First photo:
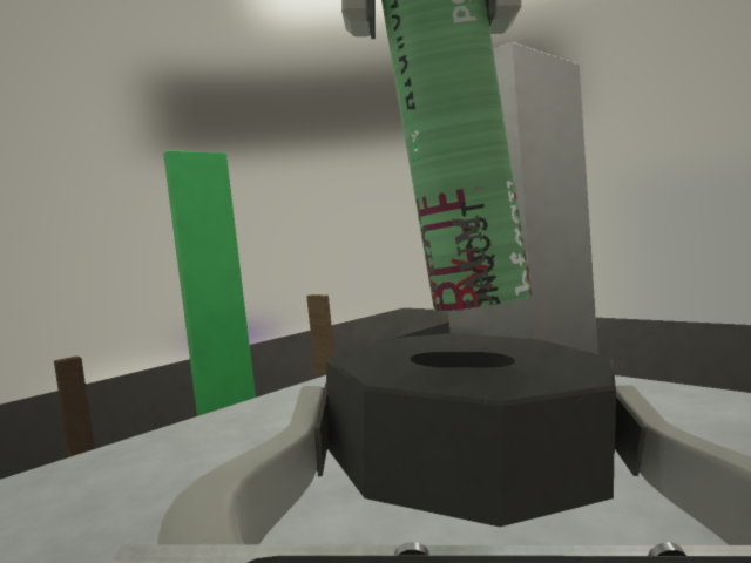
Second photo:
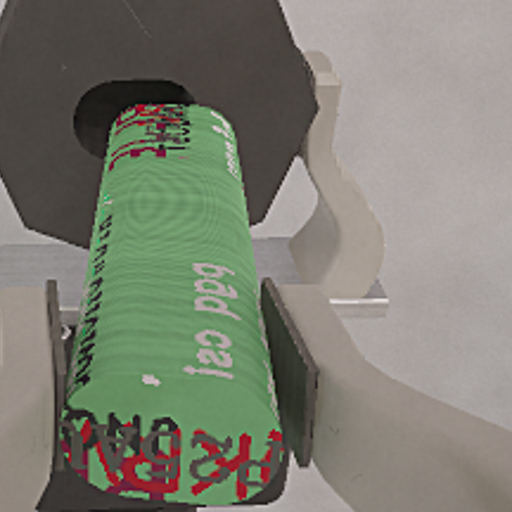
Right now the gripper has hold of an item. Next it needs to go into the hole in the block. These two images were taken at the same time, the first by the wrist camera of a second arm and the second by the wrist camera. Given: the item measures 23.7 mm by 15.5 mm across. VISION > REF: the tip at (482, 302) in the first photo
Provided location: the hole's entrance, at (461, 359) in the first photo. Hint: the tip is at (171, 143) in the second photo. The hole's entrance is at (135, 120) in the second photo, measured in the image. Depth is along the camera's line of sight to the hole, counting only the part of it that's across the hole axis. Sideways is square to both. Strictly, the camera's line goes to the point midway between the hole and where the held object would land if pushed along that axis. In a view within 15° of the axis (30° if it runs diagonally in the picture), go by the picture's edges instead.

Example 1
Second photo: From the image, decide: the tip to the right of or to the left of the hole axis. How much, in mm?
4.7 mm right
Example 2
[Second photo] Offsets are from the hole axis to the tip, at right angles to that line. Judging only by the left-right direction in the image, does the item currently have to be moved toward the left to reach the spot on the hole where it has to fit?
Yes
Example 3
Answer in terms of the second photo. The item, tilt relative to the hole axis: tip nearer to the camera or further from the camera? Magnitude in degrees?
4 degrees further
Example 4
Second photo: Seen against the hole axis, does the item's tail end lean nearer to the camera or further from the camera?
Nearer
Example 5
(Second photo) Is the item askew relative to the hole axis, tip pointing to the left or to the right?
Right
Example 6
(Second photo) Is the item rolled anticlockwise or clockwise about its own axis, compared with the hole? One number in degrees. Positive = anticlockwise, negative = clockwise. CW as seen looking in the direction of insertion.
-1
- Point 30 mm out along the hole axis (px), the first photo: (462, 235)
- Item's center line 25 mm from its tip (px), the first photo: (465, 199)
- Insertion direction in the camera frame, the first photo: [0.01, 1.00, 0.07]
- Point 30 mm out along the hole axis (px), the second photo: (158, 179)
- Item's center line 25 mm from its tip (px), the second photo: (171, 197)
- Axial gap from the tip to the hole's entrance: 13.9 mm
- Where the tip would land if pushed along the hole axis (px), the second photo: (160, 118)
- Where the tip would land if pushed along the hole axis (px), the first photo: (481, 358)
